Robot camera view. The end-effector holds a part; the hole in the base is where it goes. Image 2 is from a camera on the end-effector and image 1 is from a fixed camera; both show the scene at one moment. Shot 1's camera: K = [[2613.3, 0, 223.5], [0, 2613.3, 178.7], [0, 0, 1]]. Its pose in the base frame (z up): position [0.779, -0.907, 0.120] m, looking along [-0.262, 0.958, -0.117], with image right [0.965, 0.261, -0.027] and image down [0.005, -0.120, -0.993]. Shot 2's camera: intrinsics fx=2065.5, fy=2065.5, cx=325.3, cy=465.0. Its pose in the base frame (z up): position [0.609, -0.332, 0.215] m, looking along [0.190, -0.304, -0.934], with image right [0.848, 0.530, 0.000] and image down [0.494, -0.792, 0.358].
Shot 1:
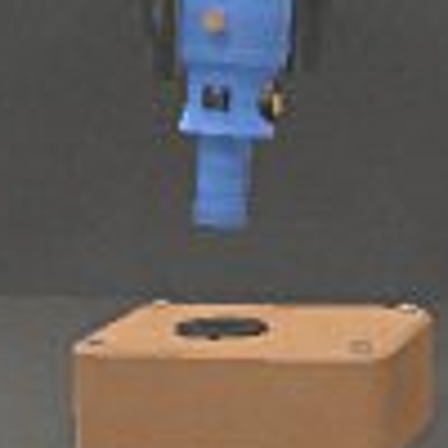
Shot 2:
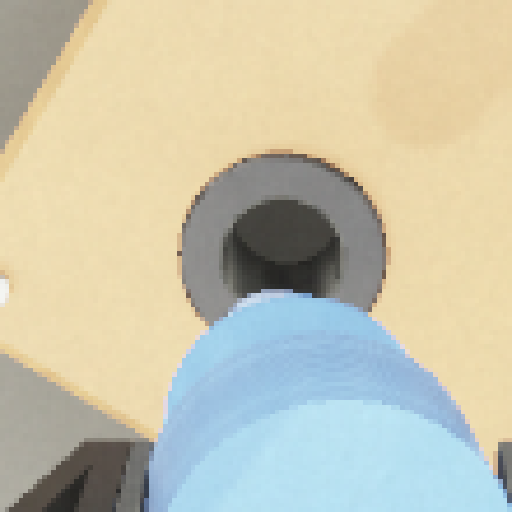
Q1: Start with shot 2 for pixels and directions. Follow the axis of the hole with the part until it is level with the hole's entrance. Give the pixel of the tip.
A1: [280, 278]
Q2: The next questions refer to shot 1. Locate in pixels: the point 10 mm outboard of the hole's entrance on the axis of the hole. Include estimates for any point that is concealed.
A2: [219, 277]
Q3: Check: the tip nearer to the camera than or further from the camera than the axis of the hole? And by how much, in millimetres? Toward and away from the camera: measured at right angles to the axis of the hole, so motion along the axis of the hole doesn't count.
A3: 1.9 mm nearer
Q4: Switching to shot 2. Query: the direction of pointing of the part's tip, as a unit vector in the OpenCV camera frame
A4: [-0.10, -0.35, 0.93]
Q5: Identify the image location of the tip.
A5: [275, 348]
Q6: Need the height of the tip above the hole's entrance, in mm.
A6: 21.9
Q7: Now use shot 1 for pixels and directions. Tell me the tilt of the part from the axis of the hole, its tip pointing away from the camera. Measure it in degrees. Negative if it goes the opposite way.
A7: -2
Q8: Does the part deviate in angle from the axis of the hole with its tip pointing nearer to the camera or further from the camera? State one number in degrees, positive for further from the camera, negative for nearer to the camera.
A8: -2
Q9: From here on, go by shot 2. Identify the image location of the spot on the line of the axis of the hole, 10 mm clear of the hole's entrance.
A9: [280, 288]
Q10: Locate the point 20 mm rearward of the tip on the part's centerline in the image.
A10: [296, 425]
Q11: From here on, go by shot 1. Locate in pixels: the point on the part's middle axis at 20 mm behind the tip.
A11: [226, 129]
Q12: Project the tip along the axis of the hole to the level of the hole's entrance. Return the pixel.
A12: [222, 325]
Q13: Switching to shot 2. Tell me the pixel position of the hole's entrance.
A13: [282, 259]
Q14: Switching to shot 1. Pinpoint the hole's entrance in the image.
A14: [220, 324]
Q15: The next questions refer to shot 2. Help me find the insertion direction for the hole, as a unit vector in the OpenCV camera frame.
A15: [0.00, -0.36, 0.93]
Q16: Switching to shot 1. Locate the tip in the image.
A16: [219, 223]
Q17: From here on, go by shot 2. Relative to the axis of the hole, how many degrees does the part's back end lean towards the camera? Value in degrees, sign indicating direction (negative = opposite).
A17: 1
